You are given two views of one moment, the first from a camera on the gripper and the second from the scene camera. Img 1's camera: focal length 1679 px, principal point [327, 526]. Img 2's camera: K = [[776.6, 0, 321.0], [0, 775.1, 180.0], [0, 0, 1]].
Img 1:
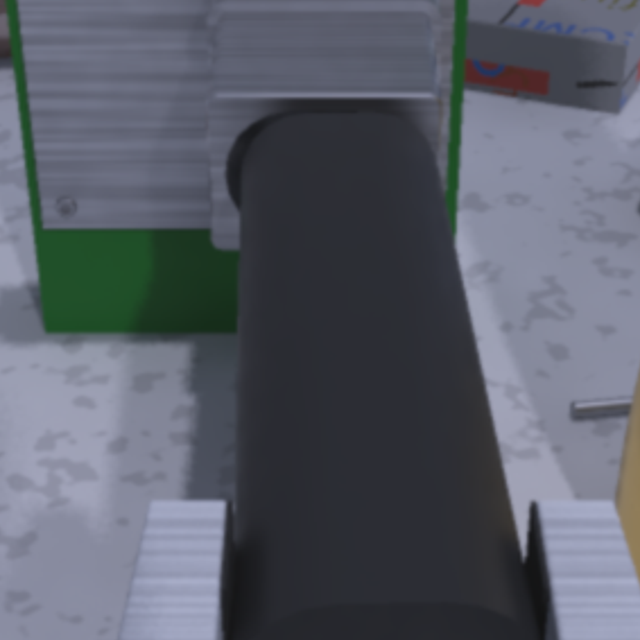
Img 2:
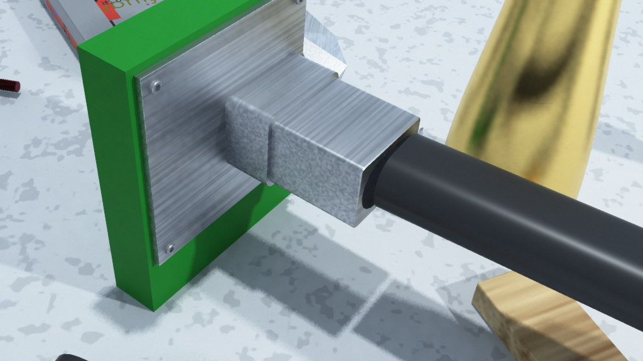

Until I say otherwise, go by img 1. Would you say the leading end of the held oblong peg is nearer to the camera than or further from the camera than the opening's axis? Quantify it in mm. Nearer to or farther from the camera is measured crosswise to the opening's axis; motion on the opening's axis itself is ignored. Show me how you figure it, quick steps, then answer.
Img 1: tip at [339, 177], opening at [323, 175]
Img 2: tip at [397, 169], opening at [387, 172]
Let g be the gap along the axis, d the offset away from img 1's camera, and s the offset to the right in img 1
s ≈ 2.7 mm
In img 1 it looks 0.3 mm out along the axis: 0.43 g + 0.9 d - 0.01 s = 0.3
In img 2 it looks 2.7 mm out along the axis: 0.95 g + 0.23 d + 0.23 s = 2.7
Solving: g = 2.4 mm, d = -0.8 mm
Answer: nearer, 0.8 mm
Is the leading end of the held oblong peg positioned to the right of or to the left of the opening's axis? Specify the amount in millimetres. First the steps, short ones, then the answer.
Tip at [339, 177], opening at [323, 175]
Gap along the axis ≈ 2.4 mm
Pushed straight in, it lands at [339, 171]
Its miss has a component of 15.8 px to the right
Scale that way ≈ 5.82 px/mm
Offset = 15.8 / 5.82 = 2.7 mm
Answer: right, 2.7 mm
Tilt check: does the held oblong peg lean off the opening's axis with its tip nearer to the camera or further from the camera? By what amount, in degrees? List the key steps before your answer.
Tip at [339, 177]
50 mm back along its center line: [353, 316]
If it were straight, that would be at [341, 328]
The difference has a component of 11.4 px nearer to the camera
At about 5.91 px/mm, that's 11.4 / 5.91 = 1.9 mm
Its tail end leans asin(1.9 / 50) = 2° that way, so its tip points further from the camera
Answer: further, 2°
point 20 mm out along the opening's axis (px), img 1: [323, 229]
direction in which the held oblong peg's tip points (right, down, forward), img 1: [-0.03, -0.58, 0.82]
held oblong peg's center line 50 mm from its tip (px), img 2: [526, 227]
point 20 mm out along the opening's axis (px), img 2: [435, 197]
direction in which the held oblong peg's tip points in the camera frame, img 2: [-0.83, -0.39, 0.40]
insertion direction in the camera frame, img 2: [-0.81, -0.44, 0.39]
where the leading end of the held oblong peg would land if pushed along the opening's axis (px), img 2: [392, 167]
